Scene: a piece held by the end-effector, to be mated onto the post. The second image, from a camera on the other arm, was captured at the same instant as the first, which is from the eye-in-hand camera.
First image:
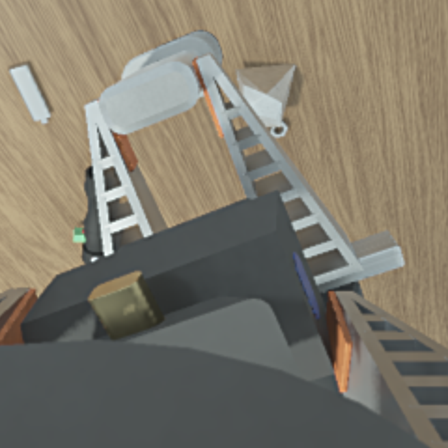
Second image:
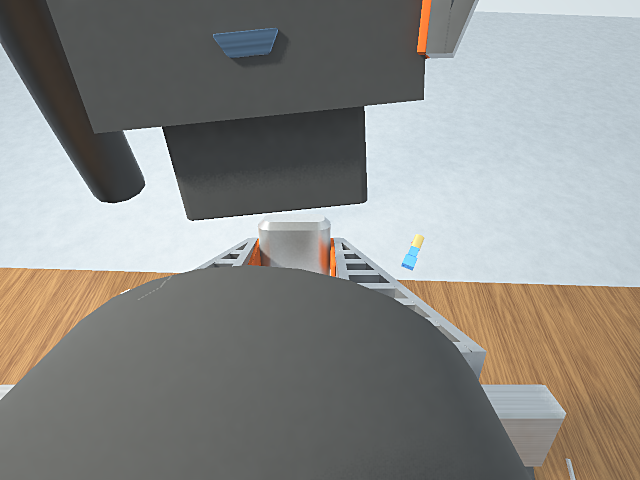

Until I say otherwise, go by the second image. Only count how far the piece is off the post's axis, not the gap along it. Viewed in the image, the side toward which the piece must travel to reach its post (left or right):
Right
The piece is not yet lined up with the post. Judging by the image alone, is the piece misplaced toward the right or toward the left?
Toward the left
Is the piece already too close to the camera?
Yes
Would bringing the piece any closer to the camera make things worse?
Yes
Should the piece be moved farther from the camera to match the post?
Yes
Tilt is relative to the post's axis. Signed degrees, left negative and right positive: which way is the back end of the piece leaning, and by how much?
-5°
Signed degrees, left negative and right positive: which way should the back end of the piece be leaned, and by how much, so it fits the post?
+5°
